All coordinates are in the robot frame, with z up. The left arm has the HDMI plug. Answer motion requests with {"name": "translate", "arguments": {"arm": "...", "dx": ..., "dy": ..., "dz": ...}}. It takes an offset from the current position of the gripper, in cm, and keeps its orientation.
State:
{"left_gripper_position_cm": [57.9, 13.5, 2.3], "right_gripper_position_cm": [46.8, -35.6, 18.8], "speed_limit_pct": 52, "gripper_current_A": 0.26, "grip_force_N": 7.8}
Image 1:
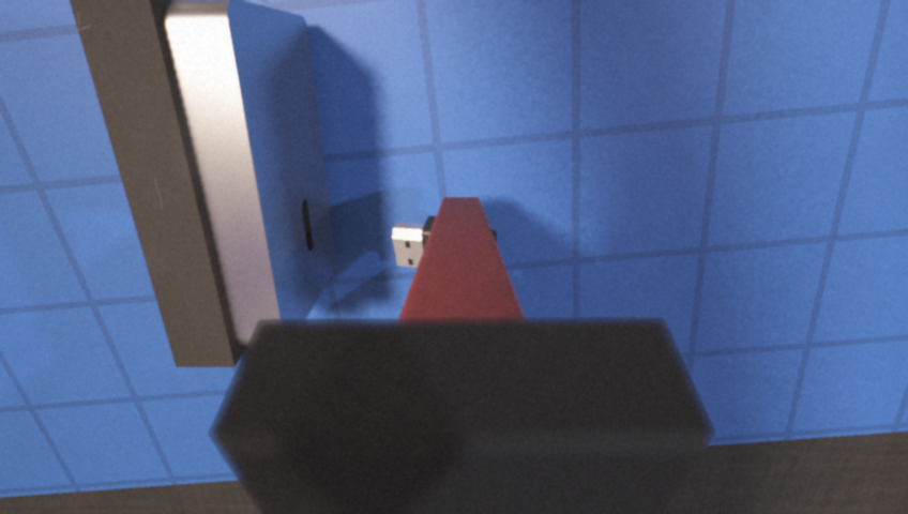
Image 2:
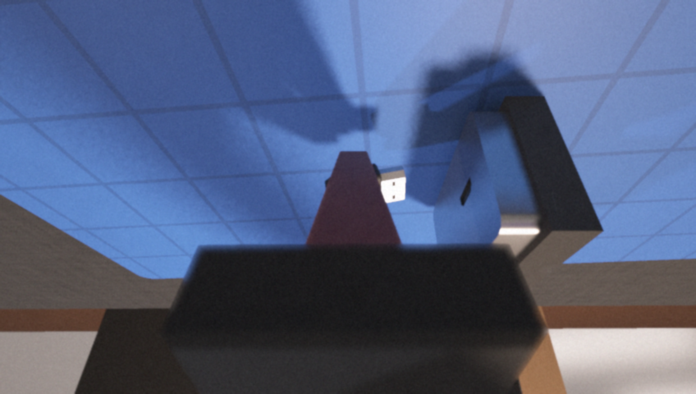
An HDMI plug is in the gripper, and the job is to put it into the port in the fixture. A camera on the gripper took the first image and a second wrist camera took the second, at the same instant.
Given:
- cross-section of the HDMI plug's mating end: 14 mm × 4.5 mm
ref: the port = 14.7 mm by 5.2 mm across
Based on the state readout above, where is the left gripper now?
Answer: [57.9, 13.5, 2.3]

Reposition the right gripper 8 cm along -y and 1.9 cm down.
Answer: {"name": "translate", "arguments": {"arm": "right", "dx": 0.0, "dy": -8.0, "dz": -1.9}}
